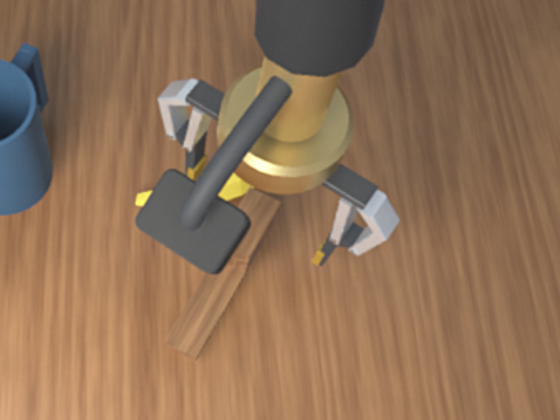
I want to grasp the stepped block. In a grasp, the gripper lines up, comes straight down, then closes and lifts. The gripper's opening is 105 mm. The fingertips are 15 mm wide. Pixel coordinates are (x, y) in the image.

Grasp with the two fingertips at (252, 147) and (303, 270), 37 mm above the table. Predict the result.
A finger catches its edge, and pushes it aside.
